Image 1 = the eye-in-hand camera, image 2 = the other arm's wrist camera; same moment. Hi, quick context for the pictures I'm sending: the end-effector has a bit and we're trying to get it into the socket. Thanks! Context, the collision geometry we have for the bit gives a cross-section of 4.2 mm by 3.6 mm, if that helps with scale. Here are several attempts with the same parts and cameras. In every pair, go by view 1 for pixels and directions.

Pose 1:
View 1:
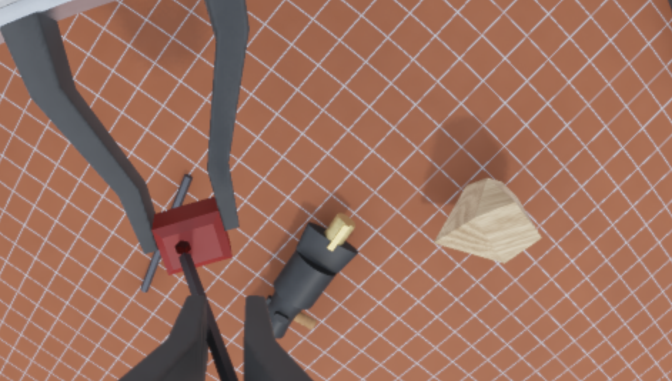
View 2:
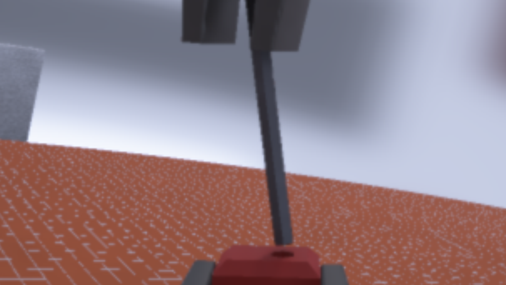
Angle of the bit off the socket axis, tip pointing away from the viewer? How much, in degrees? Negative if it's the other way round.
-3
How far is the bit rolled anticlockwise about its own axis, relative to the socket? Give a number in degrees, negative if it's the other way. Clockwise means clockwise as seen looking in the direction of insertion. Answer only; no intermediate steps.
0
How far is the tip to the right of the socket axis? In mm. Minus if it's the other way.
1
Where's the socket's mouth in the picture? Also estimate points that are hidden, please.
(182, 247)
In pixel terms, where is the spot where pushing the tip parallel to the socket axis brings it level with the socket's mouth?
(185, 256)
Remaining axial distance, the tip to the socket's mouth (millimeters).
1 mm

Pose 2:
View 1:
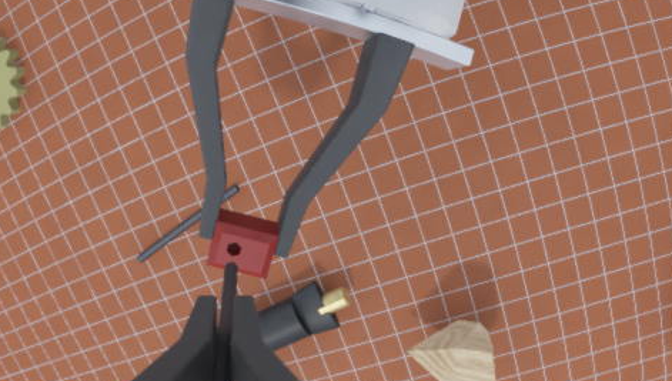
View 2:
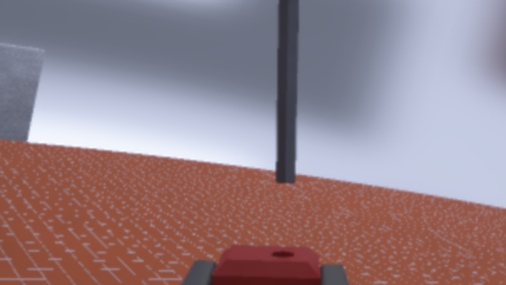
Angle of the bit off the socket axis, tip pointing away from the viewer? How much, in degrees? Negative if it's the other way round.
0
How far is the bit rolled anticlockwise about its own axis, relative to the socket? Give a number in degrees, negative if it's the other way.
0
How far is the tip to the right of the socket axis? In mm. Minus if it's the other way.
0
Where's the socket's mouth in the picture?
(234, 249)
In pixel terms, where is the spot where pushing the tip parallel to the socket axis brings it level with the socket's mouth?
(233, 249)
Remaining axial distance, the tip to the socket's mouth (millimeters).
14 mm
